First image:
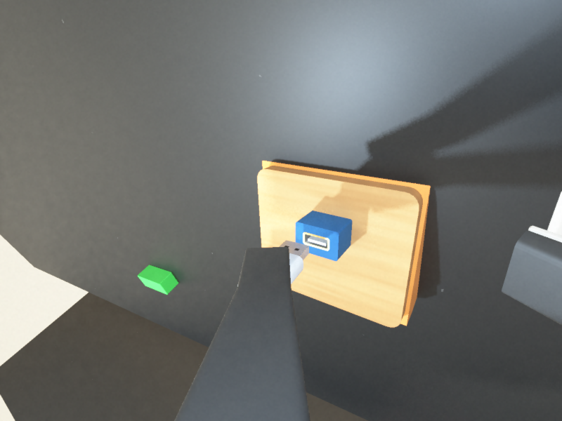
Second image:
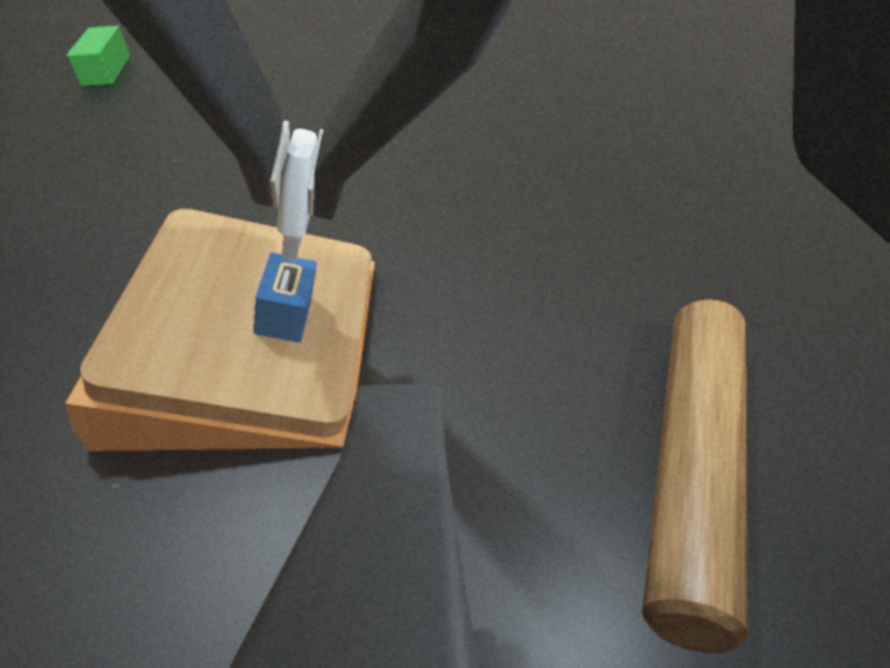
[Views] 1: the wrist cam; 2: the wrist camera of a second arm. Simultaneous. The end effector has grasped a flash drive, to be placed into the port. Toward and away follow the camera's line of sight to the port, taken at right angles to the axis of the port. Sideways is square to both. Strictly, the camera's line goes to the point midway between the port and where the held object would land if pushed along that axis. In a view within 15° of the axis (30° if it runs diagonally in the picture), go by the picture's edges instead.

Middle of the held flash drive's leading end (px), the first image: (297, 246)
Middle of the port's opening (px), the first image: (316, 241)
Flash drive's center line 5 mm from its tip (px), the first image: (292, 251)
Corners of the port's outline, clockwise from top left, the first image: (304, 233), (327, 240), (327, 249), (304, 242)
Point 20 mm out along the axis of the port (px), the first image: (293, 261)
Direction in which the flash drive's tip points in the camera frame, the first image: [0.46, -0.37, 0.81]
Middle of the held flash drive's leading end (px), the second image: (292, 247)
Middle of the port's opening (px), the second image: (287, 278)
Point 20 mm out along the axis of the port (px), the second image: (293, 227)
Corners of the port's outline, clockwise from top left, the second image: (283, 264), (299, 267), (292, 292), (275, 289)
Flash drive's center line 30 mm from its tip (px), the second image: (299, 167)
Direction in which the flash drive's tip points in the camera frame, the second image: [-0.25, 0.63, 0.73]
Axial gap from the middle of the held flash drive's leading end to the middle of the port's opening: 8.3 mm
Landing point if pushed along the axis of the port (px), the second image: (289, 267)
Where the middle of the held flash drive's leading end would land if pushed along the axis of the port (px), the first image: (306, 239)
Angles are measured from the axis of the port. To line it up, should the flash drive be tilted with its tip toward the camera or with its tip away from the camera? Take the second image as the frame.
Tilt it 5° with its tip toward the camera.
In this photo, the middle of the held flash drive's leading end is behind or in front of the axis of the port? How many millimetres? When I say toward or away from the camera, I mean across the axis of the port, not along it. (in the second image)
Behind, 5.3 mm
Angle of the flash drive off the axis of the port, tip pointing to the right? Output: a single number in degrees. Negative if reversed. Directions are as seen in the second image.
1
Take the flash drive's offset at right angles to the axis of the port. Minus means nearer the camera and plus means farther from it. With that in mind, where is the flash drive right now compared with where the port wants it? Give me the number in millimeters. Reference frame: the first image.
+3.7 mm
